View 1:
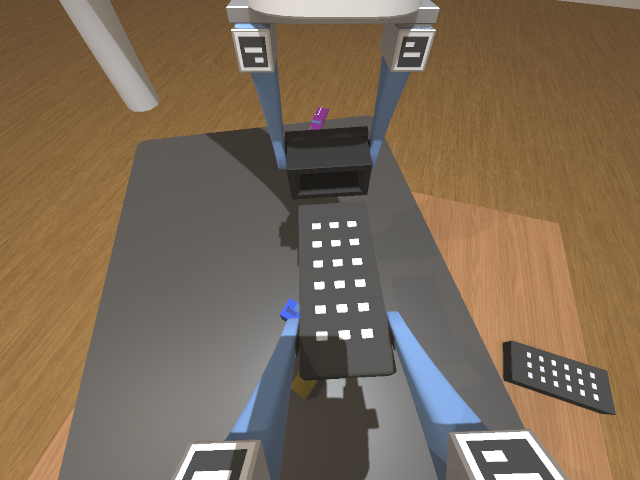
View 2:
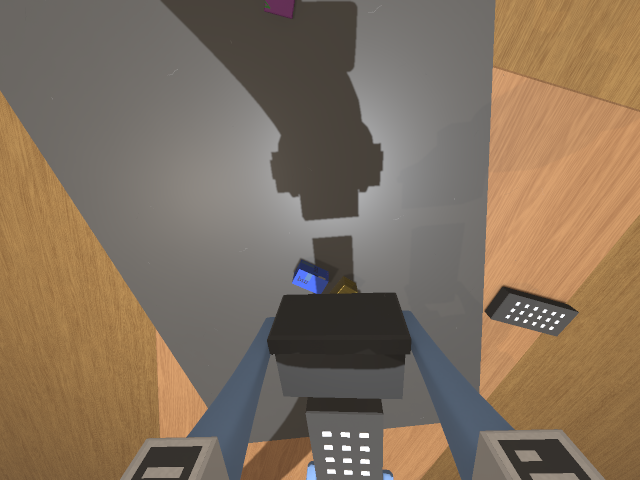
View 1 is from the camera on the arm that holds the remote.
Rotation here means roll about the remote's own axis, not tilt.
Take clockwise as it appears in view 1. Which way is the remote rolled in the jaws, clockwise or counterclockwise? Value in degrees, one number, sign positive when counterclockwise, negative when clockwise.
-3.3

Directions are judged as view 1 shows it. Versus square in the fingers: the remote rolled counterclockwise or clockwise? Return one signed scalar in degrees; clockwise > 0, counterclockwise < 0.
3.3

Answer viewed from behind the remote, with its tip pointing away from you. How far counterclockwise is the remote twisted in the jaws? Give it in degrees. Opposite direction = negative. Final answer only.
-3.3

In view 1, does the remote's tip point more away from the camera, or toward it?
away
